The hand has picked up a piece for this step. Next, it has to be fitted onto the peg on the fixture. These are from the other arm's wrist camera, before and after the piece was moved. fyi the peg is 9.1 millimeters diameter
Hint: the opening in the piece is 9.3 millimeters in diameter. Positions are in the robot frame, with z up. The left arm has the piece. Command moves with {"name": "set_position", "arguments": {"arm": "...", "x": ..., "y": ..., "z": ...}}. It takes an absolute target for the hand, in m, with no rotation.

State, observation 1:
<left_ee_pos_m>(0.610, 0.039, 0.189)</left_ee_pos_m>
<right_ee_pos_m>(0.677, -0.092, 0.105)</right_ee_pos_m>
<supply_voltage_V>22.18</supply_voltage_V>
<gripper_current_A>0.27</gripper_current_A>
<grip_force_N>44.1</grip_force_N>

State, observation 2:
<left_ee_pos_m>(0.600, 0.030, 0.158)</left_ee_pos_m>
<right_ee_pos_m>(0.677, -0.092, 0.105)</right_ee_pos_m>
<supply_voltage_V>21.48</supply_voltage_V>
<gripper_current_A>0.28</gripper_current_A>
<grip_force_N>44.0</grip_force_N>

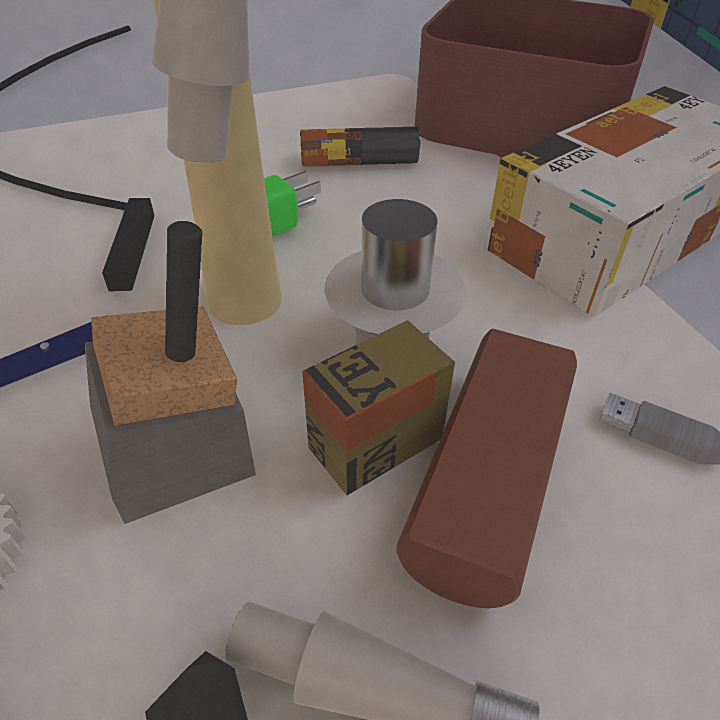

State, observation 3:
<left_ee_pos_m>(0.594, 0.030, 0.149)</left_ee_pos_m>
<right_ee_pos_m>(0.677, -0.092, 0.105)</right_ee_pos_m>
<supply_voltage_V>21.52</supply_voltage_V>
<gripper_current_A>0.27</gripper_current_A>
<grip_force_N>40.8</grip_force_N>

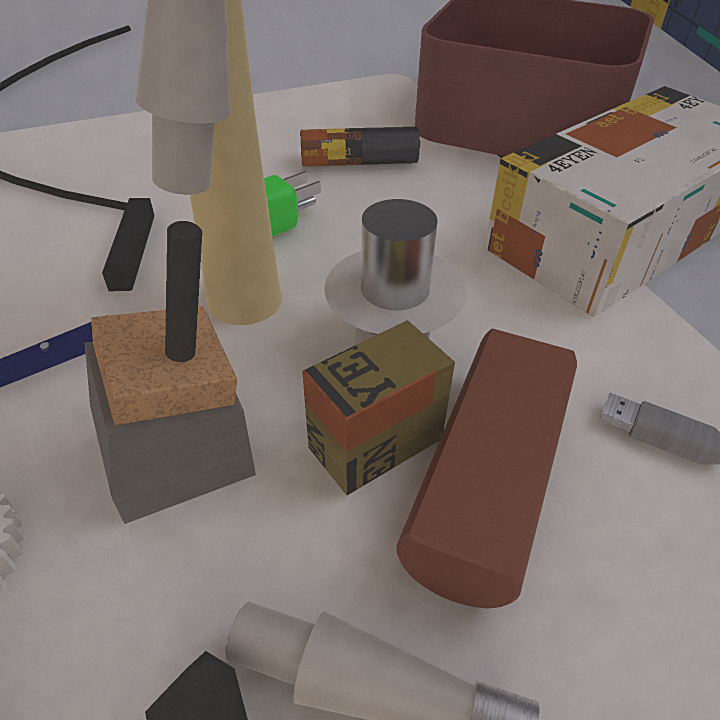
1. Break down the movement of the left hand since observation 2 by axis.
(-0.006, 0.000, -0.009)
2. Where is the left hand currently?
(0.594, 0.030, 0.149)
